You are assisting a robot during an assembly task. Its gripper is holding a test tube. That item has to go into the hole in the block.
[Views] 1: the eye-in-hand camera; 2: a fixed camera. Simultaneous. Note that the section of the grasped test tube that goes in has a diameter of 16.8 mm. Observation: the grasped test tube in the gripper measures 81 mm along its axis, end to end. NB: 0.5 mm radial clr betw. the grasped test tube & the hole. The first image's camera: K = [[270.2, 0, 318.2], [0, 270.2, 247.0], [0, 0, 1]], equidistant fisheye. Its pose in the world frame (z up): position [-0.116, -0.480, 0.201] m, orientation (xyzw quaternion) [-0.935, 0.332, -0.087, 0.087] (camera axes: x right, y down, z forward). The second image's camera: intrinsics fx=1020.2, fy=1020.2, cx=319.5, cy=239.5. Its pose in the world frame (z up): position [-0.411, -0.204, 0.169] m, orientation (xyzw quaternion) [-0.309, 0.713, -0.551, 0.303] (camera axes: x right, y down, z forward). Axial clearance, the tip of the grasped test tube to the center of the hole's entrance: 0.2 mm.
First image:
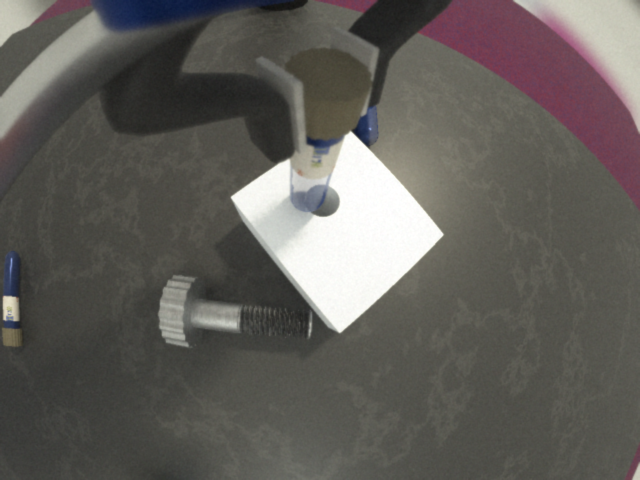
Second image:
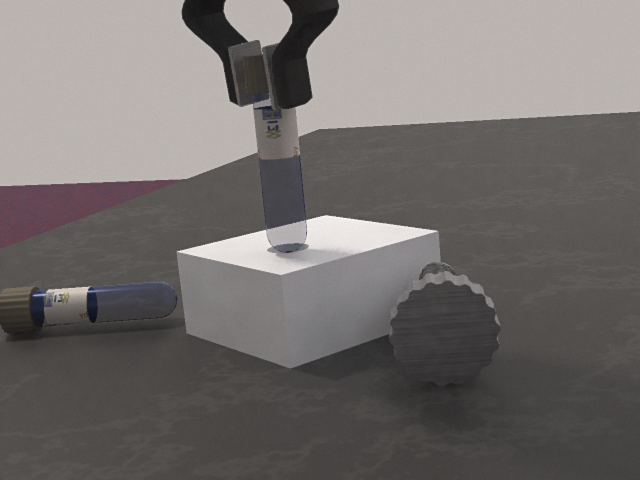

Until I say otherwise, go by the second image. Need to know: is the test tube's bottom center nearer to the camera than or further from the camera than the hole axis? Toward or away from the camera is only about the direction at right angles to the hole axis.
nearer
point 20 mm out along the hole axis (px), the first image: (328, 182)
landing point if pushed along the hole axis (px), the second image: (288, 252)
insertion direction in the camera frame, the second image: [0.09, 0.97, 0.21]
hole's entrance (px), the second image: (288, 248)
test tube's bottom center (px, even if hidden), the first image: (306, 200)
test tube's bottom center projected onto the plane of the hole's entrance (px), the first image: (306, 201)
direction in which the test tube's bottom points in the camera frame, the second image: [0.09, 0.97, 0.21]
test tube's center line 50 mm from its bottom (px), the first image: (316, 142)
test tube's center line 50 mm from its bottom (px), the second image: (276, 131)
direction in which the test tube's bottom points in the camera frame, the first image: [-0.11, 0.22, 0.97]
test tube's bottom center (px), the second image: (288, 251)
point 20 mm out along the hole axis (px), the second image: (283, 201)
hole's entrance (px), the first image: (322, 200)
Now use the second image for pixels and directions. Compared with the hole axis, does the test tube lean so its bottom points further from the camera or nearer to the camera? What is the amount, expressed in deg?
0°
